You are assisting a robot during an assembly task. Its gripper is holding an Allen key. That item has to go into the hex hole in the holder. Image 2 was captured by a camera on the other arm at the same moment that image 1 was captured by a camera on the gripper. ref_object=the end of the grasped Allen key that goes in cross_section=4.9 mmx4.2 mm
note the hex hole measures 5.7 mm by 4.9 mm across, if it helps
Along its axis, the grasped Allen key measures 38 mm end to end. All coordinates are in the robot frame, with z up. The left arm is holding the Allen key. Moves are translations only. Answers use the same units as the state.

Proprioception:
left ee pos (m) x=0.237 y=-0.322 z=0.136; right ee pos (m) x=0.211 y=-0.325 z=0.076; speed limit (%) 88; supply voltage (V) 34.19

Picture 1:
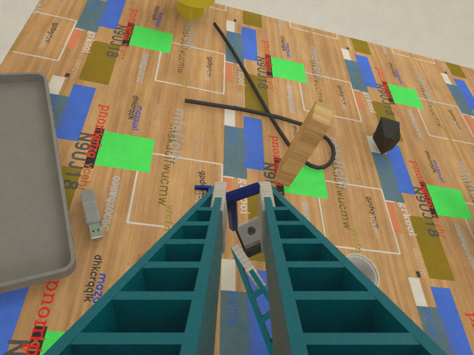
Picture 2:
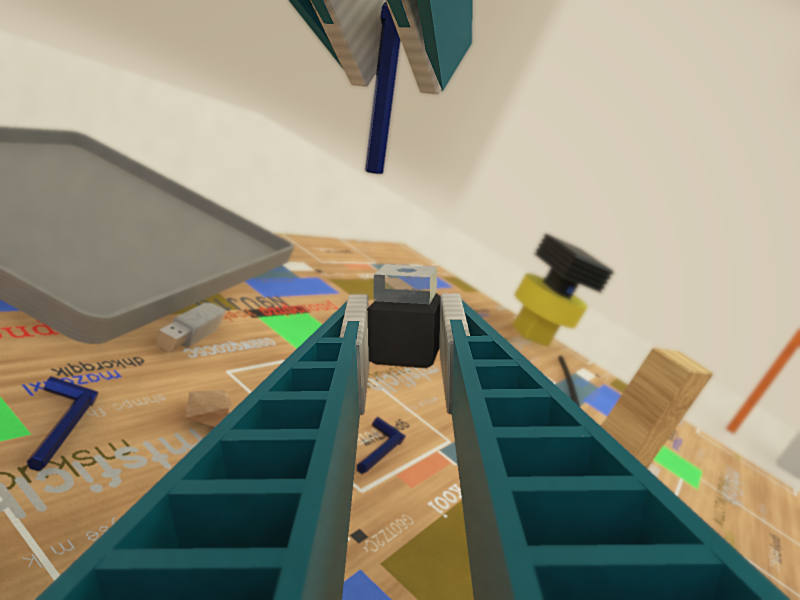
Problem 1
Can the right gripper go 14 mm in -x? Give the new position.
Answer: x=0.197 y=-0.325 z=0.076
